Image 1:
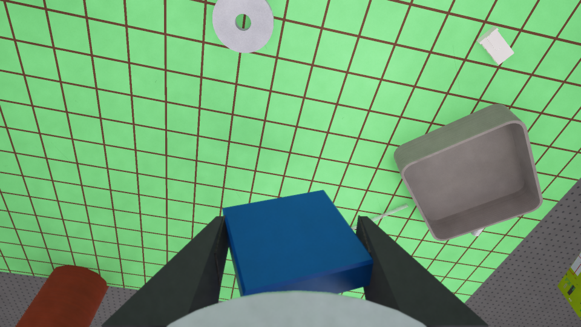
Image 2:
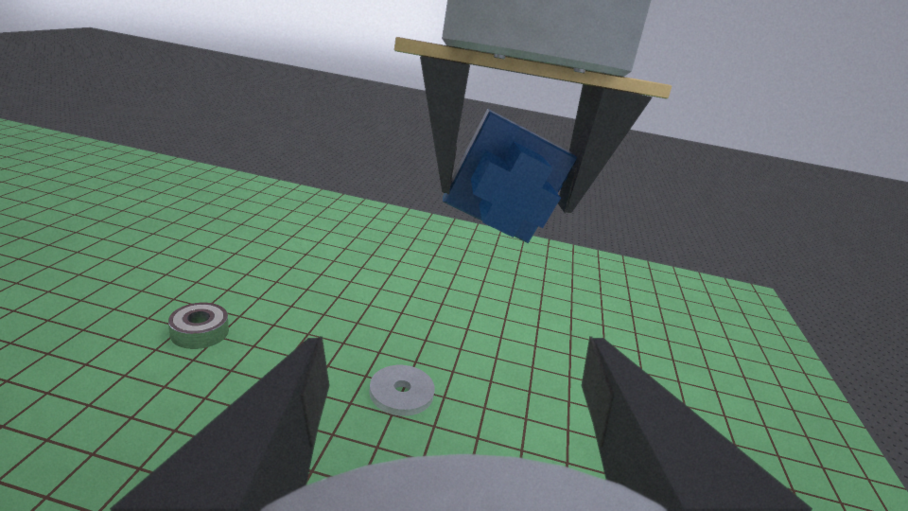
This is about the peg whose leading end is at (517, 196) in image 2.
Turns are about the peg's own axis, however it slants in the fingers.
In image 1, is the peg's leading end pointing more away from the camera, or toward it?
away
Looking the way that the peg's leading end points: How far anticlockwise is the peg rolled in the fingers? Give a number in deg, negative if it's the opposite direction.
17
